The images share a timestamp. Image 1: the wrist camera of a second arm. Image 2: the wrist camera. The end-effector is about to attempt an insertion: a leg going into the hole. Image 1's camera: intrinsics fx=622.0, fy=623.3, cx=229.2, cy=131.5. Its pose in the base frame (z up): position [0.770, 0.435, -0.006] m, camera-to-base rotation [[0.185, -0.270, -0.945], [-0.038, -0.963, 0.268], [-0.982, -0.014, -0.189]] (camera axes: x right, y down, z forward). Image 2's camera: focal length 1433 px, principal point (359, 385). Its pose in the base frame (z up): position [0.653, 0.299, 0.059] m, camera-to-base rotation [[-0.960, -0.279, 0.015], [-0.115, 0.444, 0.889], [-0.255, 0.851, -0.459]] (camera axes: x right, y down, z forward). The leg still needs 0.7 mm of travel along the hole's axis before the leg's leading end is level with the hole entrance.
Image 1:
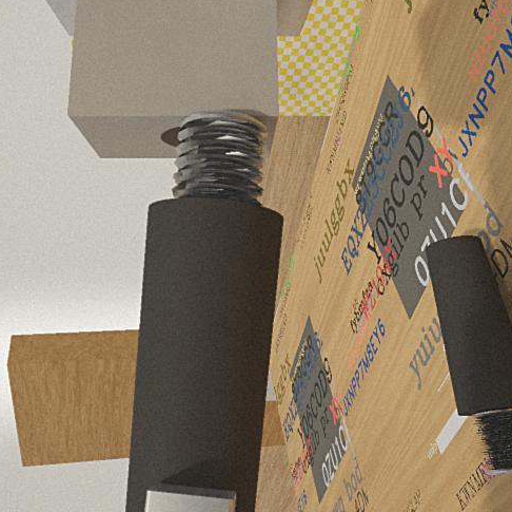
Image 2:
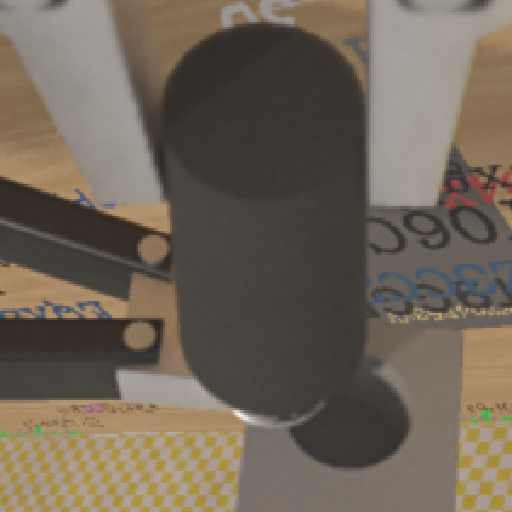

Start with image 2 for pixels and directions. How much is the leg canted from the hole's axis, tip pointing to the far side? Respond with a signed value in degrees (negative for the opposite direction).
5
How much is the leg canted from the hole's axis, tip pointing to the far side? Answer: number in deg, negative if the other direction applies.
5
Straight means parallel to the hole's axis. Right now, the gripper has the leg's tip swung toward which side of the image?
Right
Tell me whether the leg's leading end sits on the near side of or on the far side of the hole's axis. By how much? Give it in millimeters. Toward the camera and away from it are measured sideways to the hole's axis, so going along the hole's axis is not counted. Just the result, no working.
3.6 mm to the far side
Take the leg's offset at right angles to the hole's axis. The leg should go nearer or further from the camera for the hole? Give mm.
Nearer, 3.6 mm.
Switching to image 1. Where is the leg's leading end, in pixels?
(223, 125)
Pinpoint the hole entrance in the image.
(204, 138)
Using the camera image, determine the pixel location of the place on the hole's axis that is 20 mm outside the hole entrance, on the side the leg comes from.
(203, 243)
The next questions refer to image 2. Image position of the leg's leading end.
(275, 373)
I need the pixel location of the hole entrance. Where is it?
(348, 409)
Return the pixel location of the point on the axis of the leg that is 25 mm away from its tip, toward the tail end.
(272, 296)
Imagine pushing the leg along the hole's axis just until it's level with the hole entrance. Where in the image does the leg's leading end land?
(275, 375)
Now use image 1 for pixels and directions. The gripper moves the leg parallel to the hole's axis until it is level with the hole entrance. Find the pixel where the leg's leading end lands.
(223, 121)
